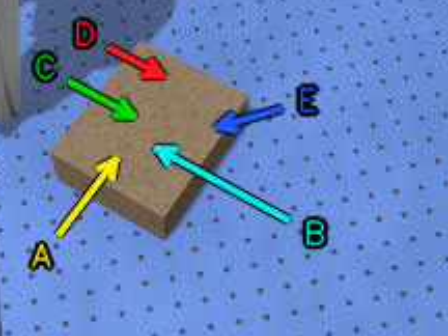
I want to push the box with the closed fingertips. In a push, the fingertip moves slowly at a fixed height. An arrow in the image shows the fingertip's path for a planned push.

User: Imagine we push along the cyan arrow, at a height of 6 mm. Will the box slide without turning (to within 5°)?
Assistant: Yes.
